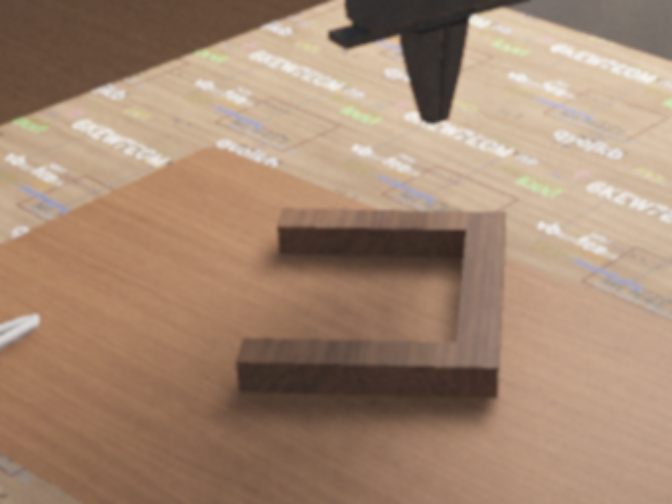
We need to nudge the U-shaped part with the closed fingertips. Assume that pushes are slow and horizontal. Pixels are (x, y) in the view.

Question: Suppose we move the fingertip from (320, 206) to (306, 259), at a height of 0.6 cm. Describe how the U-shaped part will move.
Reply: It slides, and turns counterclockwise by about 15° (seen from above).
